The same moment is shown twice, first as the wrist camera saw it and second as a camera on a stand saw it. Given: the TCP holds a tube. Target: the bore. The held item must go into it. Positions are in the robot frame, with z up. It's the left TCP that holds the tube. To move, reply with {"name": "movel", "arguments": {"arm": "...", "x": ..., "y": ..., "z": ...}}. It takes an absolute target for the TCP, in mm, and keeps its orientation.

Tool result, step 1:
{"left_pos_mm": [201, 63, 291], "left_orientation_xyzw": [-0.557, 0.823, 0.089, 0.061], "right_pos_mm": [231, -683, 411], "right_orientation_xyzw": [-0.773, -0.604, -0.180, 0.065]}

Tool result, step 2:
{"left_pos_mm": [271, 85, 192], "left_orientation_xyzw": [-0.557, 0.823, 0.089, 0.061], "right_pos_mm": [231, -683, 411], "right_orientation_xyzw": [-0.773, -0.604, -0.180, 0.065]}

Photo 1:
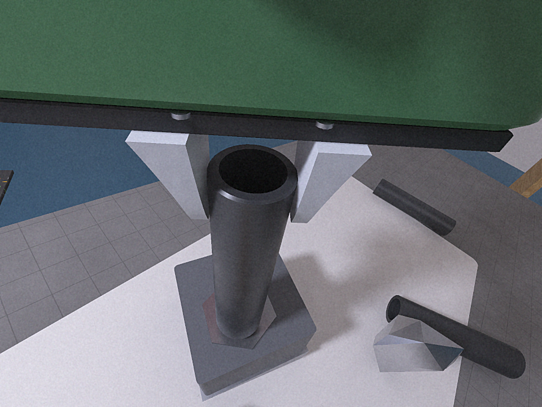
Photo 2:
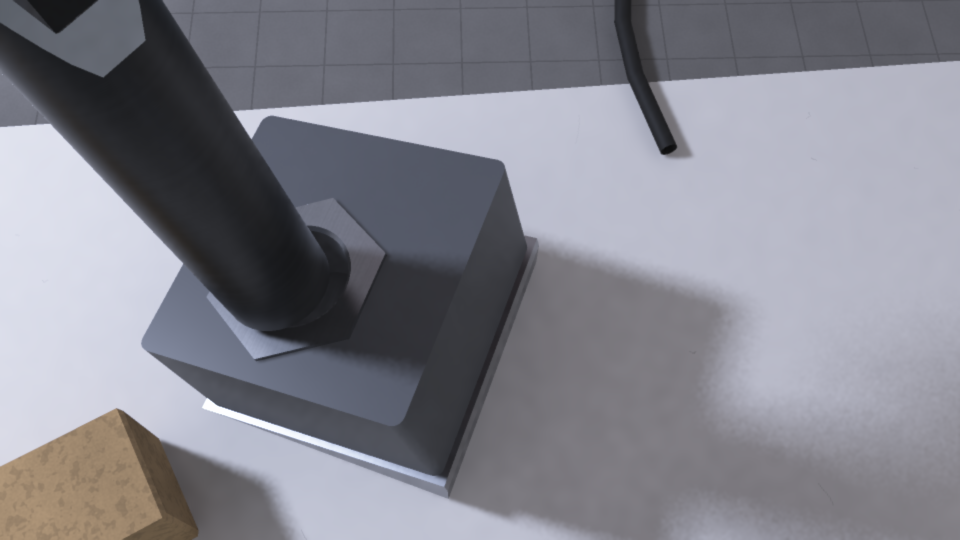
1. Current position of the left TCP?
[271, 85, 192]
